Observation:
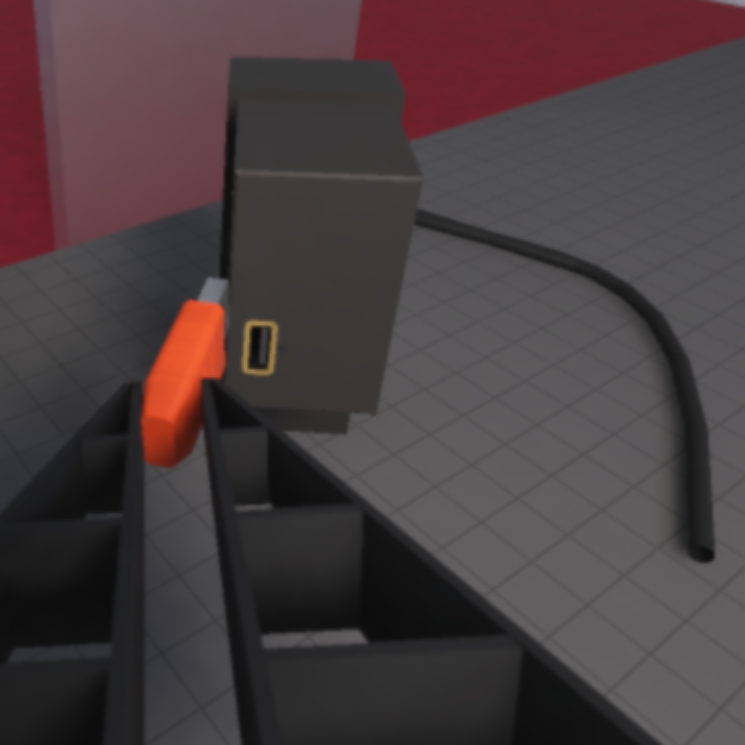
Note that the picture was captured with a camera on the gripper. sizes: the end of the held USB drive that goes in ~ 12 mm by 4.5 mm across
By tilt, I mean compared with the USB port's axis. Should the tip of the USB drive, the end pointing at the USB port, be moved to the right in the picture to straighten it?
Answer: No

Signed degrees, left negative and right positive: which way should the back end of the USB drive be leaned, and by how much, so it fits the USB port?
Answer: +12°

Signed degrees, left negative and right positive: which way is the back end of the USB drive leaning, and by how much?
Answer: -12°

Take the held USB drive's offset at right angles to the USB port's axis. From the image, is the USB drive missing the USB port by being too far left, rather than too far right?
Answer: Yes

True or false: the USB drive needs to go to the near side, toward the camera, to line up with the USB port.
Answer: False

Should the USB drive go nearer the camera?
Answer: No
